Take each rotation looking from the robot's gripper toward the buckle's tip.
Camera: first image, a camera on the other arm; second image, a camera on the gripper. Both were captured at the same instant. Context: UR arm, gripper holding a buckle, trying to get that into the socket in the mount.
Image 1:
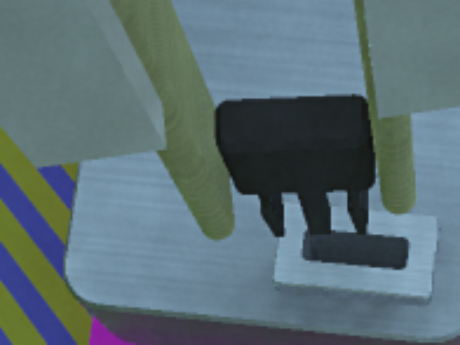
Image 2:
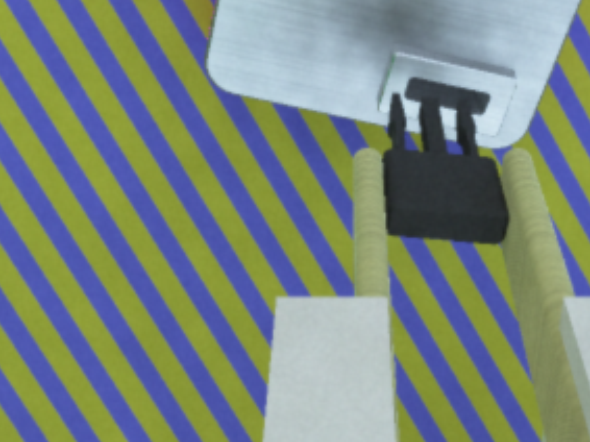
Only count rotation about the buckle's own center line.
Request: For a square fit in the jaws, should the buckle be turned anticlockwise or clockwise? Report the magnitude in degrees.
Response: 6 degrees anticlockwise
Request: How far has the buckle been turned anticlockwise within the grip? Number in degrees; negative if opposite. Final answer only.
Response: -6
